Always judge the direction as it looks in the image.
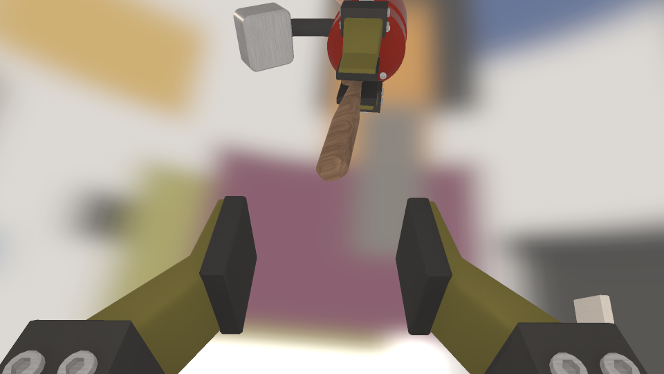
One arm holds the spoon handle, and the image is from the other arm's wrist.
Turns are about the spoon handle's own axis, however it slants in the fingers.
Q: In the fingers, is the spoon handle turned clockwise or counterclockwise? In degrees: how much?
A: 26° counterclockwise
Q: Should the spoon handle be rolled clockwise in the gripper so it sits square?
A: yes
